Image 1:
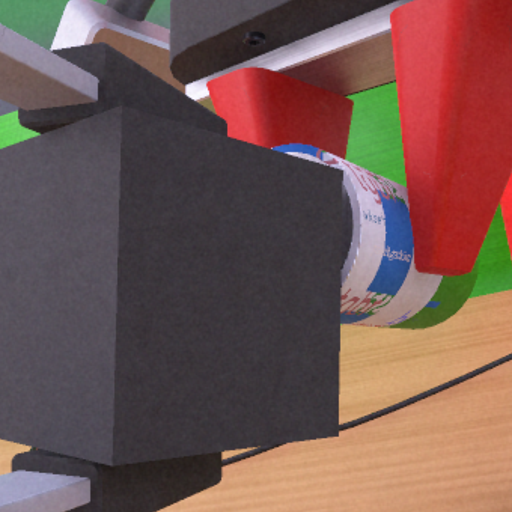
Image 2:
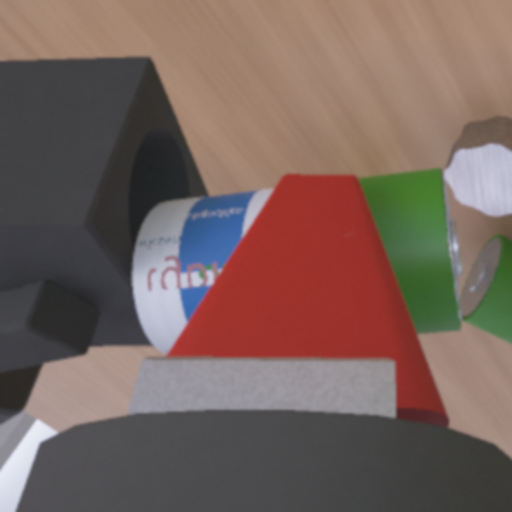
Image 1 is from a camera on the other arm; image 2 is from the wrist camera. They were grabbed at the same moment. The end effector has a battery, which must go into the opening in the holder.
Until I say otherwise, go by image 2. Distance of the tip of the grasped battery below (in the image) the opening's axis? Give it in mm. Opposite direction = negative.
15.7
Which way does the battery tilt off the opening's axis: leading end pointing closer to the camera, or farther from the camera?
farther
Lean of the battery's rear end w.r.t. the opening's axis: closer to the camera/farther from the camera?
closer
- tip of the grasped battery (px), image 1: (282, 231)
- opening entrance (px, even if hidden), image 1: (238, 303)
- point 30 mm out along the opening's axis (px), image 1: (335, 310)
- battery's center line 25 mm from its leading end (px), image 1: (346, 247)
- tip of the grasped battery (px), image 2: (173, 276)
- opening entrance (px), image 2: (163, 205)
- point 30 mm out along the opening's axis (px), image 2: (297, 202)
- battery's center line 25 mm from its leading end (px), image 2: (283, 265)
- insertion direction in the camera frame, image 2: [-1.00, 0.02, 0.03]
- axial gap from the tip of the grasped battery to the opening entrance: 2.9 mm
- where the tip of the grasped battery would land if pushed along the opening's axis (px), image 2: (160, 276)
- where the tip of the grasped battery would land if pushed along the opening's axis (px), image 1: (271, 230)
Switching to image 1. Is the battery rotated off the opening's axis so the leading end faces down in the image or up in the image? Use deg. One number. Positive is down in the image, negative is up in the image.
-1.5
